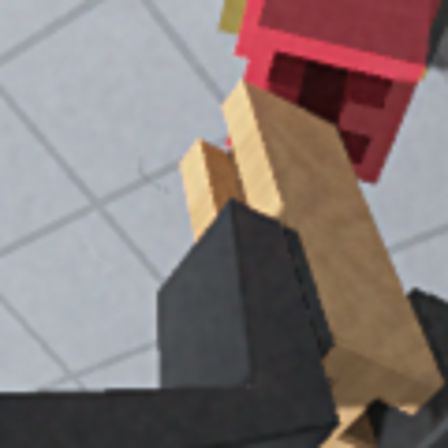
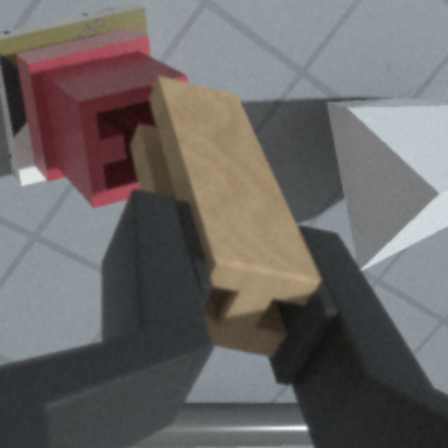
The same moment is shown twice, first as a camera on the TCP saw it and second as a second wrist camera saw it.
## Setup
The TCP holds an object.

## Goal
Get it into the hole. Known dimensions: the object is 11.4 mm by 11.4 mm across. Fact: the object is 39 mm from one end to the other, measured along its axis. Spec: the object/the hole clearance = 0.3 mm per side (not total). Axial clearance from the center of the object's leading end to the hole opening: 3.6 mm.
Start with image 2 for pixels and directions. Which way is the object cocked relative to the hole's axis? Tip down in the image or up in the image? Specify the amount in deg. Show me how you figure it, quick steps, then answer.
Tip at [182, 118]
30 mm back along its center line: [227, 257]
If it were straight, that would be at [300, 193]
The difference has a component of 65.2 px down in the image
At about 8.53 px/mm, that's 65.2 / 8.53 = 7.6 mm
Its rear end leans asin(7.6 / 30) = 15° that way, so its tip points up in the image
=> 15 degrees up

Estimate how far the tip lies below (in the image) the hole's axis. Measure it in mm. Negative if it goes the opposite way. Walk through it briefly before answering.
Tip at [182, 118], hole at [140, 142]
Gap along the axis ≈ 3.6 mm
Pushed straight in, it lands at [171, 112]
Its miss has a component of 28.6 px up in the image
Scale that way ≈ 6.67 px/mm
Offset = 28.6 / 6.67 = 4.3 mm
=> -4.3

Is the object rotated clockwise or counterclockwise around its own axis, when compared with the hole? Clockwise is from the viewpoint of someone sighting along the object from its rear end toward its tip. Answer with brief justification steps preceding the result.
Across its tip, its midline runs from [146, 110] to [217, 127]
Matched to the hole, that would run from [144, 123] to [220, 114]
So it's rolled about 23° clockwise
=> Clockwise

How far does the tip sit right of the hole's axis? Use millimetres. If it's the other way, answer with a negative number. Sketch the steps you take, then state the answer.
Tip at [182, 118], hole at [140, 142]
Gap along the axis ≈ 3.6 mm
Pushed straight in, it lands at [171, 112]
Its miss has a component of 30.0 px right
Scale that way ≈ 6.49 px/mm
Offset = 30.0 / 6.49 = 4.6 mm
=> 4.6

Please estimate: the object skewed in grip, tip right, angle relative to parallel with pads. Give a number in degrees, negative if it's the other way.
0

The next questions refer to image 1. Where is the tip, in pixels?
[255, 142]

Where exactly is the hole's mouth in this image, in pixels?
[319, 109]

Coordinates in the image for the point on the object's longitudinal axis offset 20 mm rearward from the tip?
[291, 260]

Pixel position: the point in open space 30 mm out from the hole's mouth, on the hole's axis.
[275, 329]

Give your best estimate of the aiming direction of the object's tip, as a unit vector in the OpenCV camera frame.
[0.00, -0.55, 0.83]

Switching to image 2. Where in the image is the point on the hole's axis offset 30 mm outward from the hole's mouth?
[241, 221]

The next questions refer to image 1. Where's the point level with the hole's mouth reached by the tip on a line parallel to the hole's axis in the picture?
[261, 120]
